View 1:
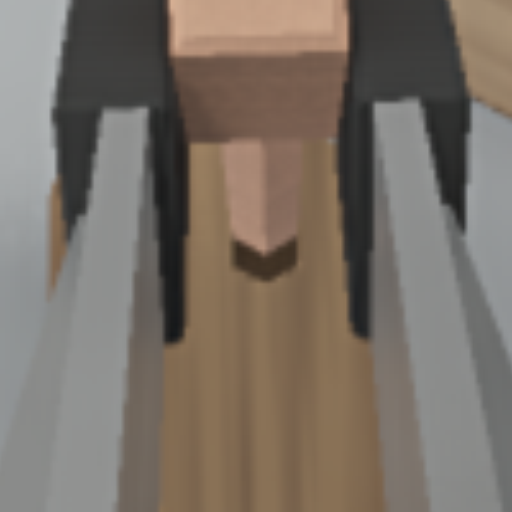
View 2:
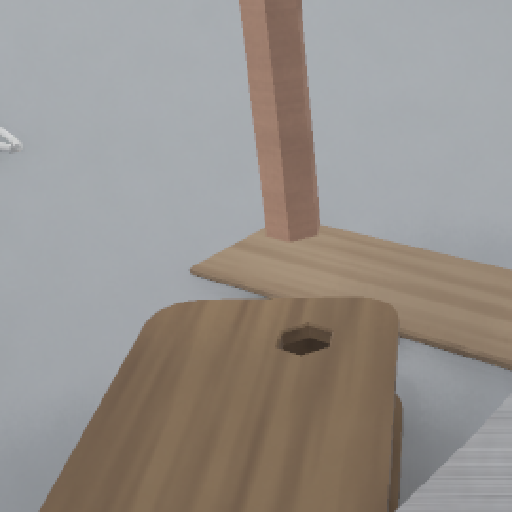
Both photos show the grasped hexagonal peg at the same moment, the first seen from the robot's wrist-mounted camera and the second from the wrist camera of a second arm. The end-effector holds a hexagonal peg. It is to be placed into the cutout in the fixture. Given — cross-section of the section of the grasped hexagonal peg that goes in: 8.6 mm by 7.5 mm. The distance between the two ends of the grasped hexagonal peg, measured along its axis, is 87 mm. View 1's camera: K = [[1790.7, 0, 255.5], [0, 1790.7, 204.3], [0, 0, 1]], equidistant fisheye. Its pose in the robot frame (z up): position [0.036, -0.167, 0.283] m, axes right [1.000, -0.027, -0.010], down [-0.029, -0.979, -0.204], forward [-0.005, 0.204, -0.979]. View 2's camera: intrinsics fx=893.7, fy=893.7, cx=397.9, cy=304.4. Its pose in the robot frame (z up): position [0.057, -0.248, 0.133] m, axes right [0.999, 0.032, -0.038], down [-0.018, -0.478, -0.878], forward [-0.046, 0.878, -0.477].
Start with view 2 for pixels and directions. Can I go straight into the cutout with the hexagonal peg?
Yes. It's lined up and straight, so slide it straight in.
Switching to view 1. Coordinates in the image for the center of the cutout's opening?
[265, 247]
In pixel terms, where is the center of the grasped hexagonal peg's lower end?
[264, 217]
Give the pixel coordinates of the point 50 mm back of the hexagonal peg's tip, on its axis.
[261, 105]
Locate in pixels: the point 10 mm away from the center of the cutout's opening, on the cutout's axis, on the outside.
[264, 231]
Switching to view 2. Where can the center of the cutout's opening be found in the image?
[304, 338]
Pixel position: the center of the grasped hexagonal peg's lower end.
[293, 230]
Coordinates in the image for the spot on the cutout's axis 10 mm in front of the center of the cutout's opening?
[299, 282]
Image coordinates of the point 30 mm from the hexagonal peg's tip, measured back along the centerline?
[272, 23]
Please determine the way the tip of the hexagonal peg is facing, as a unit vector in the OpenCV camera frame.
[0.04, 0.88, 0.48]
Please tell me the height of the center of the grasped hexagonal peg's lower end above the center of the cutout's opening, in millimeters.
18.7 mm
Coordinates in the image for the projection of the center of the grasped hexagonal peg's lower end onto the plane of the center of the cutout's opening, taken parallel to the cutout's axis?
[305, 338]
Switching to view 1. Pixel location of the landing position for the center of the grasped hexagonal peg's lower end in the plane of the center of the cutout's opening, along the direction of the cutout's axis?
[265, 246]
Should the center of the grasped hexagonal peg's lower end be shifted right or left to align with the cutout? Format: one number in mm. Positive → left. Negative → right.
0.0
